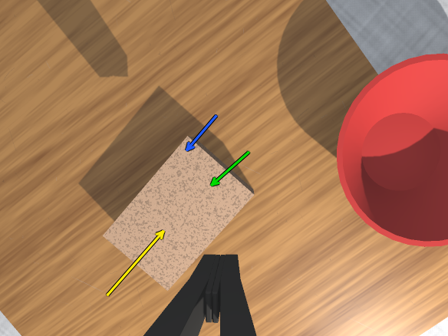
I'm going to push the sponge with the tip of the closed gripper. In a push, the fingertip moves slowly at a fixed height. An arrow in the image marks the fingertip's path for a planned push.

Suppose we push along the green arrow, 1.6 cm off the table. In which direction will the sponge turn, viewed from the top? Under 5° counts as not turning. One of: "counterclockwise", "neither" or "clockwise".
neither
